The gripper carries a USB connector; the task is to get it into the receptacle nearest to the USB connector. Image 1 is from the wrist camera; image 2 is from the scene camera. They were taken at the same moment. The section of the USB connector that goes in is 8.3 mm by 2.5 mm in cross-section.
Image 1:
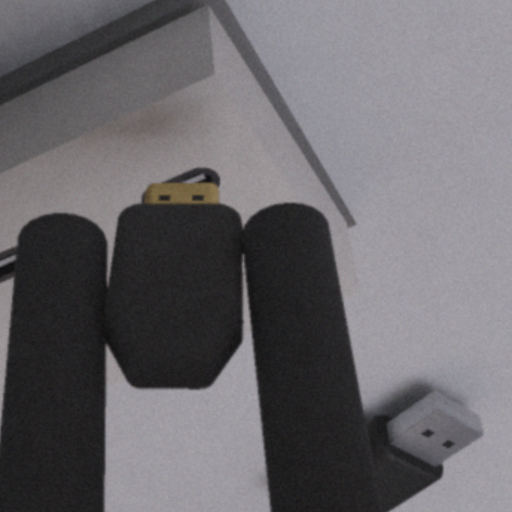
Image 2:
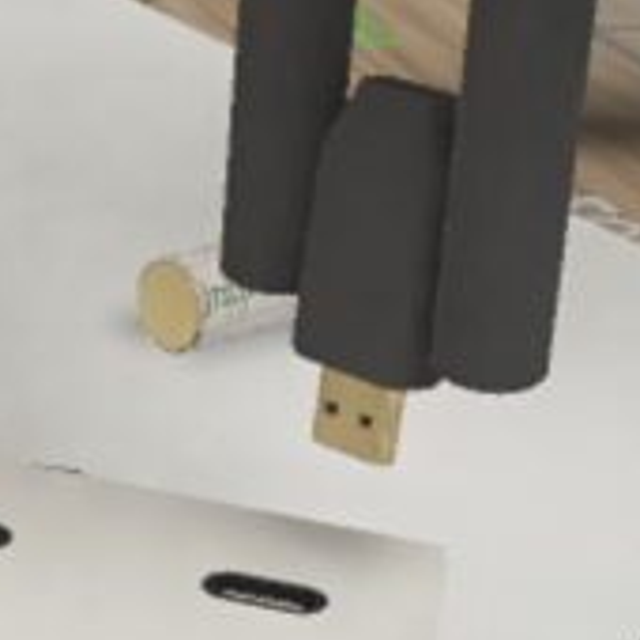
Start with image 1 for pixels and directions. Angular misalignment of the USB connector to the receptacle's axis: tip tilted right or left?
right
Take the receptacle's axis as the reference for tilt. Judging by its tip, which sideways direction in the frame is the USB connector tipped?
Right
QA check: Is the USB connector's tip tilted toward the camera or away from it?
The tip is tilted 10° away from the camera.
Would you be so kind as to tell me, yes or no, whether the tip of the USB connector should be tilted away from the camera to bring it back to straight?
No
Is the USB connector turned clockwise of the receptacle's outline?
Yes.
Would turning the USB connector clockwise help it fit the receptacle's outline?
No.
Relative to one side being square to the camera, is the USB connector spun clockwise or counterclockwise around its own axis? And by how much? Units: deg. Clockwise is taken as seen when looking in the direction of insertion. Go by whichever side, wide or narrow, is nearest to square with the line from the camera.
counterclockwise, 5°
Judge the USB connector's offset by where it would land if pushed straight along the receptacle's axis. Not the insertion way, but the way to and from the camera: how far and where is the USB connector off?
9 mm too close to the camera
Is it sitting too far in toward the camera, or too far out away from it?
Too far in toward the camera
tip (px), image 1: (182,190)
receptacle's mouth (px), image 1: (180,190)
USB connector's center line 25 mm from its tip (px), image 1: (172,337)
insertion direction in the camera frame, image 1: [-0.07, -0.74, 0.67]
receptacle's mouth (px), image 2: (264,593)
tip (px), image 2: (352,452)
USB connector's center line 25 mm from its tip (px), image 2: (401,148)
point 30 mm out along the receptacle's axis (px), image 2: (293,249)
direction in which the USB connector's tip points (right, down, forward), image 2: [-0.14, 0.93, 0.35]
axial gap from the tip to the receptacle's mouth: 10 mm
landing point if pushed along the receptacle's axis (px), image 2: (341,558)
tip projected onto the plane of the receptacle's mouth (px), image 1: (179,134)
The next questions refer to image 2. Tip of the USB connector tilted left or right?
Left
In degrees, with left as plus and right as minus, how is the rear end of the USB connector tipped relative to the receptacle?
-4°
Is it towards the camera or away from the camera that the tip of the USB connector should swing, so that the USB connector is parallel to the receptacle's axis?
away
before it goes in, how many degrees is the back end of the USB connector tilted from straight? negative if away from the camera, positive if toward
-11°
